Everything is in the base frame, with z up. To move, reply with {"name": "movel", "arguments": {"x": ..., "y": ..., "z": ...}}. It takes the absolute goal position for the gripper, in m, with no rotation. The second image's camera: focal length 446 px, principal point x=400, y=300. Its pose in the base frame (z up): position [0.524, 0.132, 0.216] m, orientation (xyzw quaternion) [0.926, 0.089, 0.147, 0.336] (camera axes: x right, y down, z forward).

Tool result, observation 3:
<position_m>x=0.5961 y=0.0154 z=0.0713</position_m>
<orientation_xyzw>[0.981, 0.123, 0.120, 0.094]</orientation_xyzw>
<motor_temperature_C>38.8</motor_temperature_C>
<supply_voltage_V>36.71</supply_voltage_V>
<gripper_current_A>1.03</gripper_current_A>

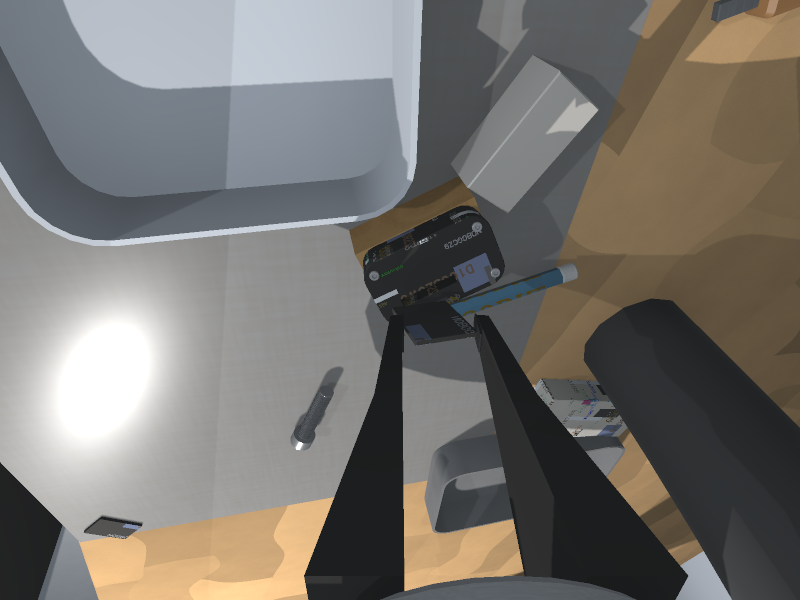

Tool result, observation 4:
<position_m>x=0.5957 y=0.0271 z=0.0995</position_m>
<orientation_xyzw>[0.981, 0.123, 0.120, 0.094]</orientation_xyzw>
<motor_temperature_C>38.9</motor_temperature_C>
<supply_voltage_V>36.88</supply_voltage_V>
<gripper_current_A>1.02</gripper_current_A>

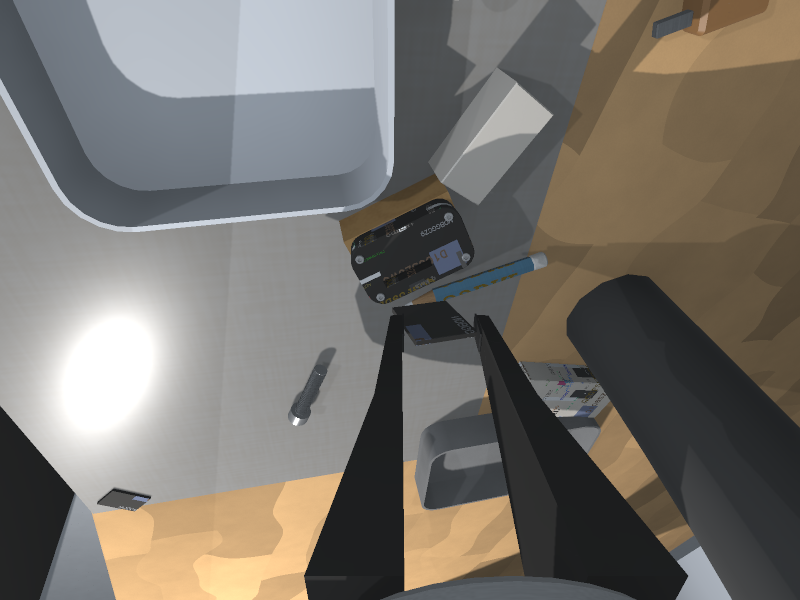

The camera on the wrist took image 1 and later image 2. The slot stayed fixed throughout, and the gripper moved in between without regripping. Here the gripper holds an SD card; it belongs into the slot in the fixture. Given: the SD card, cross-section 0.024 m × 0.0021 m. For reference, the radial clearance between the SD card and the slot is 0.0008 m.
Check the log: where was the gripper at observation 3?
x=0.5961 y=0.0154 z=0.0713
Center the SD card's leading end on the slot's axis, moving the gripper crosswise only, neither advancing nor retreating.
{"name": "movel", "arguments": {"x": 0.5957, "y": 0.0261, "z": 0.0997}}
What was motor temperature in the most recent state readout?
38.9 C
